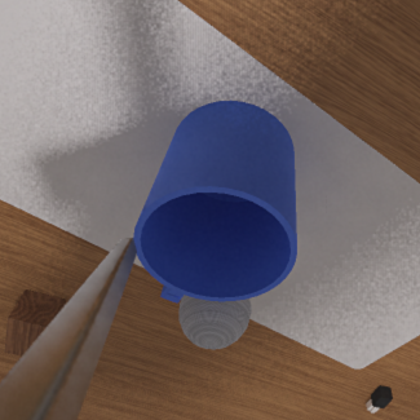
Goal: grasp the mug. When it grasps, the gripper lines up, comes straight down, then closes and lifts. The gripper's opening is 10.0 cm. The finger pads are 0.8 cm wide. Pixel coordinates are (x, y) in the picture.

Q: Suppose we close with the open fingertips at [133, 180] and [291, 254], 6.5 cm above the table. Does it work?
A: Yes
